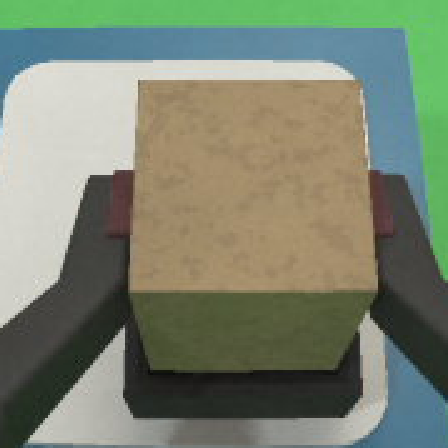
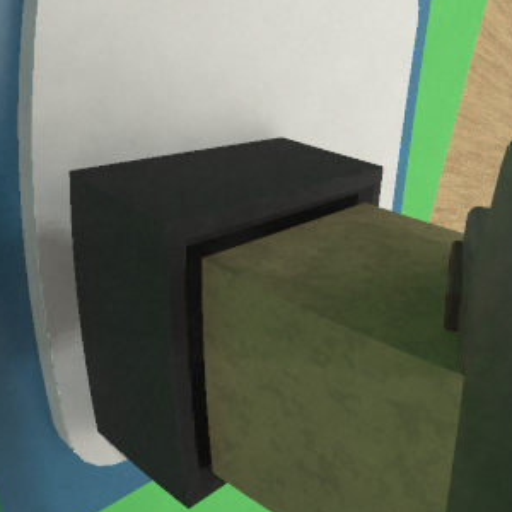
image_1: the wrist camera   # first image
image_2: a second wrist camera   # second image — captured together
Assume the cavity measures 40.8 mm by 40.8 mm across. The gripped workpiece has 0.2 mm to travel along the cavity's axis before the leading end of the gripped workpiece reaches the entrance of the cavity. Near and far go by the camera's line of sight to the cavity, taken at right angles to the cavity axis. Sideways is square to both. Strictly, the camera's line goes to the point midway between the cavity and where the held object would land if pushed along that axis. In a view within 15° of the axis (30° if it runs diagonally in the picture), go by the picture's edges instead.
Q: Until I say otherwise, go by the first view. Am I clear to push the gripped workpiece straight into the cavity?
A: Yes. It's lined up and straight, so slide it straight in.
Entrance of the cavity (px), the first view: [242, 283]
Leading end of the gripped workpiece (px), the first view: [242, 284]
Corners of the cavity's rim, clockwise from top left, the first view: [151, 198], [330, 198], [339, 373], [146, 374]
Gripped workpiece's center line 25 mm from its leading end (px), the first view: [246, 241]
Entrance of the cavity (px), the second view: [288, 331]
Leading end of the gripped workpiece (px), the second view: [288, 332]
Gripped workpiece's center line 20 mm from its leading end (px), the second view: [388, 379]
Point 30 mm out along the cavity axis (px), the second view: [445, 403]
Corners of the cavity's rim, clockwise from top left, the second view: [195, 251], [367, 195], [349, 379], [207, 476]
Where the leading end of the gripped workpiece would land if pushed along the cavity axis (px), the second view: [287, 332]
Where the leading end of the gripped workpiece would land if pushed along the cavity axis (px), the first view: [242, 285]
